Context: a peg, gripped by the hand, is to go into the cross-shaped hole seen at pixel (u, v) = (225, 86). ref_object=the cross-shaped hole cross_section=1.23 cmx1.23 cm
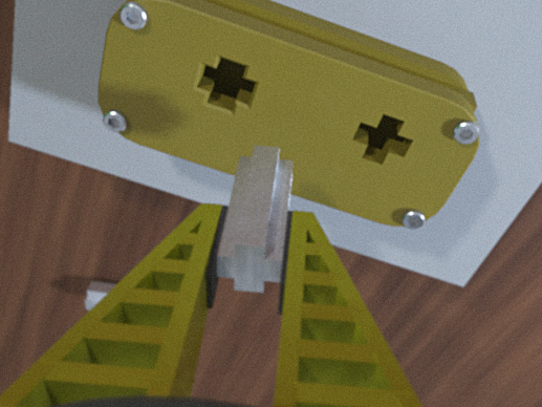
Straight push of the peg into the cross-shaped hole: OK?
Not yet. Swing the peg's tail end 3° to the left, pivoting on its tip. Turn it 15° clockwise, as seen from its tail end. Move the peg 14 mm to the left and 7 mm nearer to the camera. Then slide it straight in.

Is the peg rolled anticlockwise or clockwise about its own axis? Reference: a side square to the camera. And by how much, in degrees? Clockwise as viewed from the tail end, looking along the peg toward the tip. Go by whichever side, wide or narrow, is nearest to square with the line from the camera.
6° anticlockwise
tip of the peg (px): (266,168)
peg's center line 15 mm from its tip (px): (258,214)
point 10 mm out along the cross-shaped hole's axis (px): (216,108)
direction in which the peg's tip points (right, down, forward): [0.06, -0.59, 0.80]
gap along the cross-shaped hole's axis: 15 mm
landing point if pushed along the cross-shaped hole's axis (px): (275,131)
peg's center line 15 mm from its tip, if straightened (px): (255,213)
